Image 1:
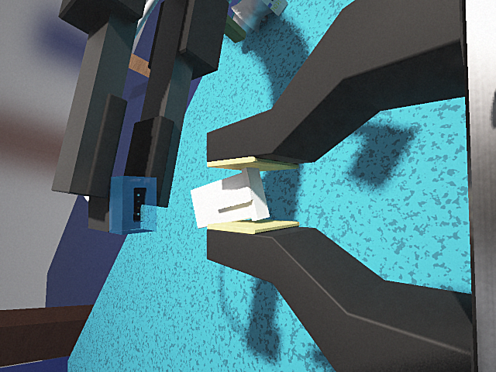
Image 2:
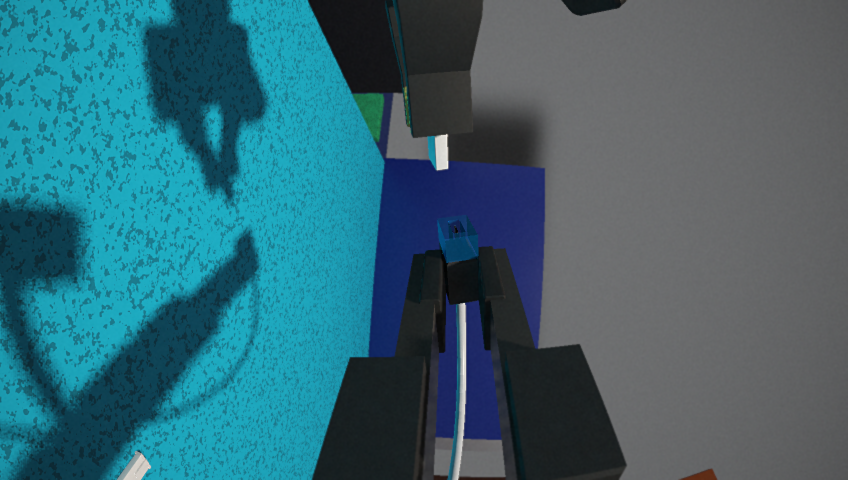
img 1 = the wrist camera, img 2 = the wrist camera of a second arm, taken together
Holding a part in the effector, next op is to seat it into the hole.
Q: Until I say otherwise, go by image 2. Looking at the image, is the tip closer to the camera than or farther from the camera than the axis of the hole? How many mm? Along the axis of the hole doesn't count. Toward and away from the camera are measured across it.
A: 0.1 mm farther
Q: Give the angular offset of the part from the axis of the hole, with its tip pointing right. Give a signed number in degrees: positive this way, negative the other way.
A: -2
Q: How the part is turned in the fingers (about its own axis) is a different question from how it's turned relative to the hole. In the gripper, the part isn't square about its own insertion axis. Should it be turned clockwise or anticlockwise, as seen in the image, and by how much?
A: clockwise, 5°
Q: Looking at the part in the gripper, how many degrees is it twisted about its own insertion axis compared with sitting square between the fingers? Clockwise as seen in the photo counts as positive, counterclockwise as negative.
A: -5°
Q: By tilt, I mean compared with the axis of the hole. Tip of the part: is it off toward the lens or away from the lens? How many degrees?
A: Away from the lens, 11°
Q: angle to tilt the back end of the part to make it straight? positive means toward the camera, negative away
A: -11°
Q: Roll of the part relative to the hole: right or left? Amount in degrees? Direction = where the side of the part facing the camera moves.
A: 5° right
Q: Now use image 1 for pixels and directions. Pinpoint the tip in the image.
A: (199, 208)
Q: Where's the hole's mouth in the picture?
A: (140, 204)
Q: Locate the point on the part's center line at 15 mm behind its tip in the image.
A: (230, 200)
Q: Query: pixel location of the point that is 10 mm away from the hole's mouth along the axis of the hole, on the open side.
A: (153, 205)
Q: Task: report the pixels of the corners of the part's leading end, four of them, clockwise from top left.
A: (189, 190), (201, 189), (208, 226), (197, 228)
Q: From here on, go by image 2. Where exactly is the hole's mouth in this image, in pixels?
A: (456, 226)
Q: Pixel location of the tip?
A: (438, 163)
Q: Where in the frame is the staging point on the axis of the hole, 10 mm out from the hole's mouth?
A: (455, 205)
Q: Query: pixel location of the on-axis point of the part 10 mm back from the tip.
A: (437, 140)
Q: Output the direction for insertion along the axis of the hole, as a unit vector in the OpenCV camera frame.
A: [0.09, 0.89, 0.44]
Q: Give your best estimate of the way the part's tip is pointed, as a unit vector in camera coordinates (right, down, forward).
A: [0.06, 0.79, 0.61]
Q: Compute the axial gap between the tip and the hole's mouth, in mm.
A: 29.1
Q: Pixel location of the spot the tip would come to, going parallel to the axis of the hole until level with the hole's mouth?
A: (443, 226)
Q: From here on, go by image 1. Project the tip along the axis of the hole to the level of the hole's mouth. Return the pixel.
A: (153, 206)
